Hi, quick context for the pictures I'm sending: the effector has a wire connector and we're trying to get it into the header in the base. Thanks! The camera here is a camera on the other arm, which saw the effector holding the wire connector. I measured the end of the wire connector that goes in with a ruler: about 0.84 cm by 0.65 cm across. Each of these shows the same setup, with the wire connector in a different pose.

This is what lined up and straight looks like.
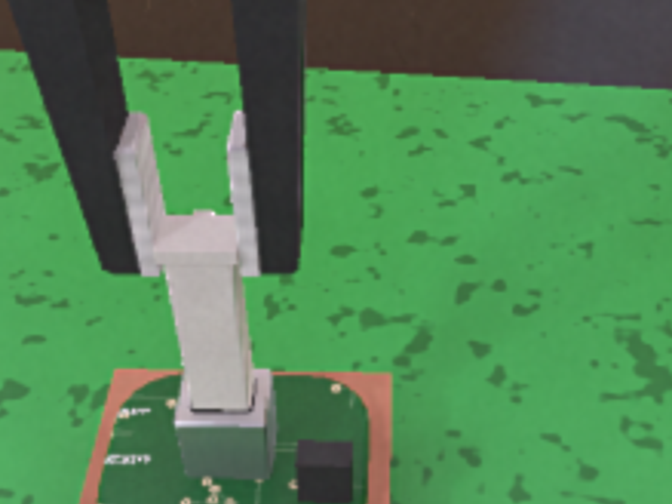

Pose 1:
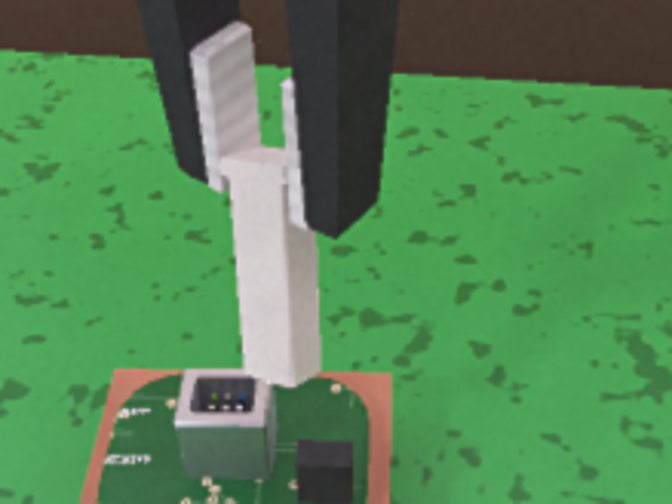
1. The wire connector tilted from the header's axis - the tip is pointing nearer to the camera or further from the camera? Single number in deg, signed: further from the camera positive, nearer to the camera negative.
-20
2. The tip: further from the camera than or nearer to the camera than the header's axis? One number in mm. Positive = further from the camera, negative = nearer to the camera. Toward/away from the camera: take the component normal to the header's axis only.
-6
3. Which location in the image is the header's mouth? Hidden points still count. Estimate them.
[223, 394]
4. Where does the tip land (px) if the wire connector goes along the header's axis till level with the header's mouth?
[286, 417]
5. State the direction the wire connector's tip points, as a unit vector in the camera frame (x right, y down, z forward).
[0.06, 0.86, 0.50]
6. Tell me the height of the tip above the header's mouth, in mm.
9 mm

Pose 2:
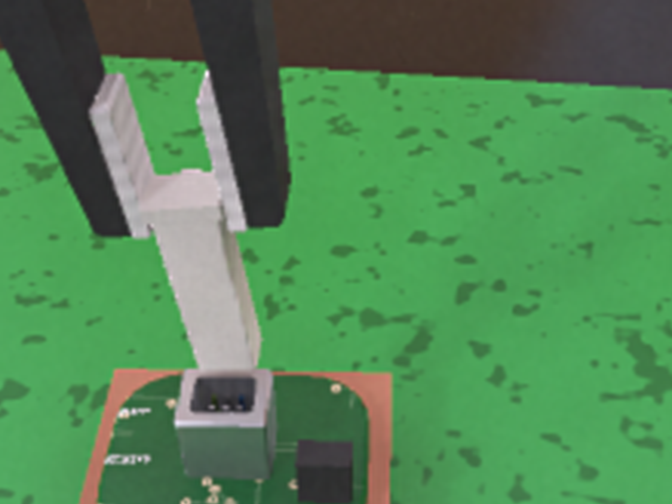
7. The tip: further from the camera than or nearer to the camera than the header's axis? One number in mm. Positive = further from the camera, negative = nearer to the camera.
4
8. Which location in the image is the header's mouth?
[223, 394]
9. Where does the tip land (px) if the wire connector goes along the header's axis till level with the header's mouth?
[233, 371]
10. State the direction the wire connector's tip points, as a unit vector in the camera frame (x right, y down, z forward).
[0.18, 0.62, 0.76]
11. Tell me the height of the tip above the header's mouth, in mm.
3 mm

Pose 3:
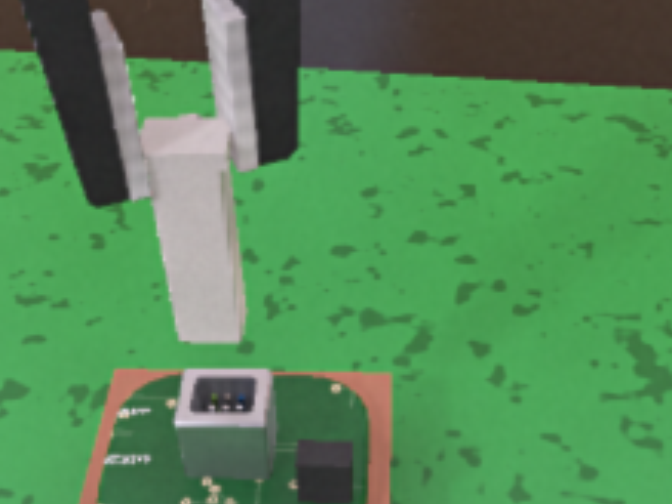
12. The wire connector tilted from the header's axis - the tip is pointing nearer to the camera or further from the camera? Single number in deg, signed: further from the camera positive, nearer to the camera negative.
0
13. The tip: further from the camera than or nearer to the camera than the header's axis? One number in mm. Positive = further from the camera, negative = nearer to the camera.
0
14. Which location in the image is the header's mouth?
[223, 394]
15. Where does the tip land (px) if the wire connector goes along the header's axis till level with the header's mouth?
[223, 394]
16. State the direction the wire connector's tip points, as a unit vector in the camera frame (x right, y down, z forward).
[0.07, 0.63, 0.77]
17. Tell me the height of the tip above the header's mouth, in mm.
13 mm

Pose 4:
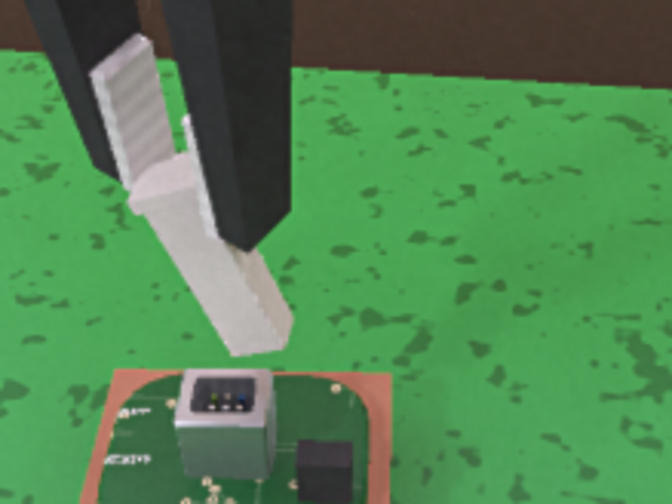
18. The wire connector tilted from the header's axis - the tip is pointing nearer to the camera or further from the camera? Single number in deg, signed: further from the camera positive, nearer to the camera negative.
-4
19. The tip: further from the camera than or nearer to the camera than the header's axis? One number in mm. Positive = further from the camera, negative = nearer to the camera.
4
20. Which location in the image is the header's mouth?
[223, 394]
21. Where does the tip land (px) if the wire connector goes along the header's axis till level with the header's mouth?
[266, 370]
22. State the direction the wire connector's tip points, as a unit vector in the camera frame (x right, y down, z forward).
[0.40, 0.60, 0.69]
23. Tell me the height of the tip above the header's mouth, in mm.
6 mm

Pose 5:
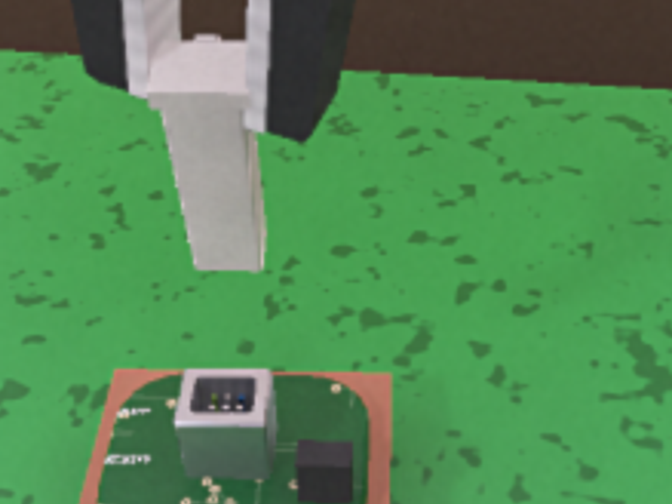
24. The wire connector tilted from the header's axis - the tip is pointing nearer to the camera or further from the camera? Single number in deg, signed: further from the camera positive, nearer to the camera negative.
13
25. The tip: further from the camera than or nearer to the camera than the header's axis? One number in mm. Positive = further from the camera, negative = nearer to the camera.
1
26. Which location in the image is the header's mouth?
[223, 394]
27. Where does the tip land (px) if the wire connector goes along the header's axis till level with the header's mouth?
[248, 386]
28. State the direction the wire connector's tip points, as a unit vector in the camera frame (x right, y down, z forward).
[0.07, 0.44, 0.90]
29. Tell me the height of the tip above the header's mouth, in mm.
24 mm

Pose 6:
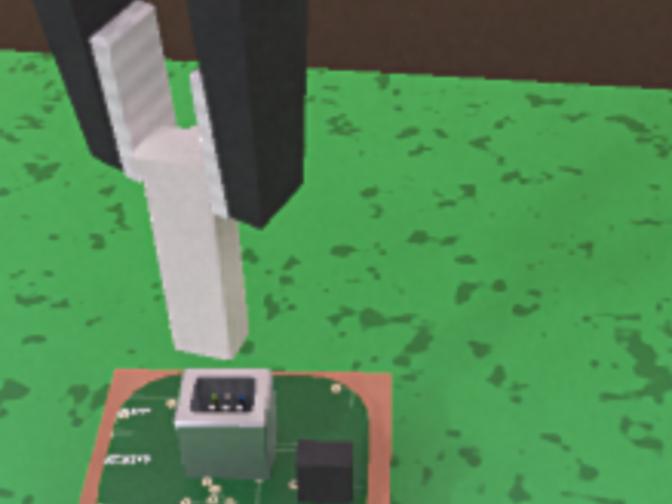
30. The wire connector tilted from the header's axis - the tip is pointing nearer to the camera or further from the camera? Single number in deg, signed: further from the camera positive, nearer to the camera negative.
-3
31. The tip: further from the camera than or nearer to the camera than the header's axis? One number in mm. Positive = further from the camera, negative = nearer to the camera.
-2
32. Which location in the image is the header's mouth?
[223, 394]
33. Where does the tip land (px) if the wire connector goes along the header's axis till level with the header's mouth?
[222, 402]
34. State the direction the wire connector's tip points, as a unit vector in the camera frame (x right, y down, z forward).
[0.07, 0.67, 0.74]
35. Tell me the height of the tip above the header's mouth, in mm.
12 mm

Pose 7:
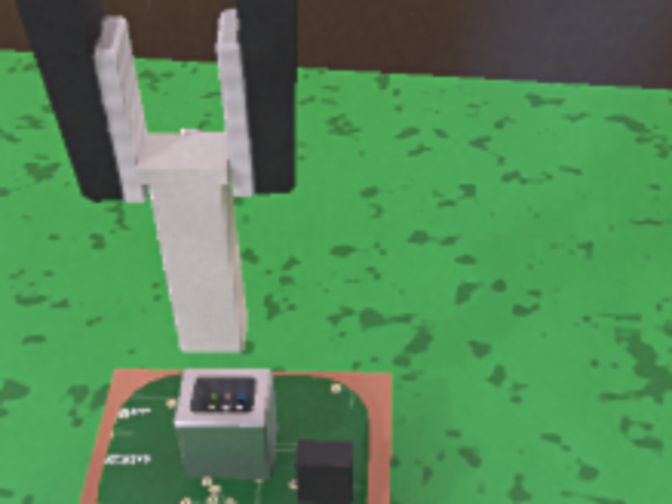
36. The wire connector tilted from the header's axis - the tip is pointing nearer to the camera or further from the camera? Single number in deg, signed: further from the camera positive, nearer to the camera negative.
0
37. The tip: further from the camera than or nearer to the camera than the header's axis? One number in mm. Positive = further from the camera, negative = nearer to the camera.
0
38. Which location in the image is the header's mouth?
[223, 394]
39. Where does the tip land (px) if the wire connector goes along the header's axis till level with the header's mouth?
[223, 394]
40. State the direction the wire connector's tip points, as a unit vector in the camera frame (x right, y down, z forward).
[0.07, 0.63, 0.77]
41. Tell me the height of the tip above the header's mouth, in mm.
11 mm
